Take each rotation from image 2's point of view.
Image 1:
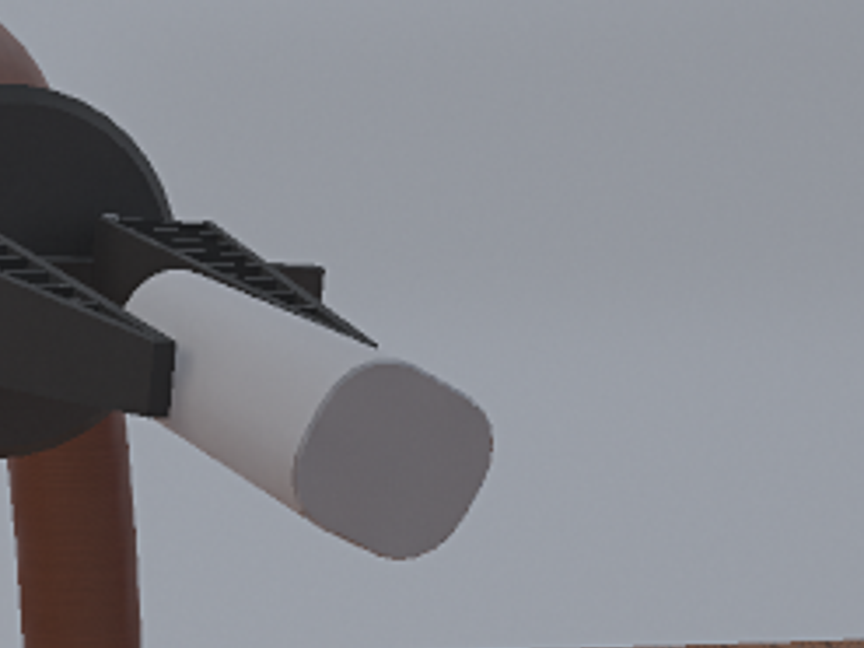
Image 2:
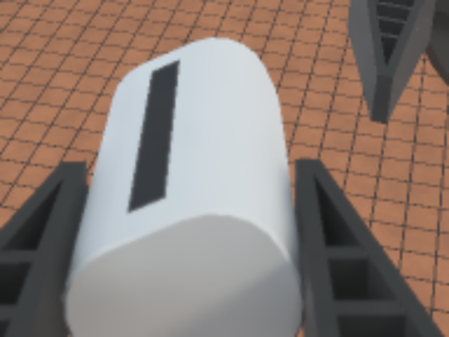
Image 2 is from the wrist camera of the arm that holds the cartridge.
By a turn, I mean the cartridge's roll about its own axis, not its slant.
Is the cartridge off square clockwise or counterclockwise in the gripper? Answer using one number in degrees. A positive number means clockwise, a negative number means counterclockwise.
-24
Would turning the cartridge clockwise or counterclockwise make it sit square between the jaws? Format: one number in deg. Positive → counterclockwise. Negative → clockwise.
-24
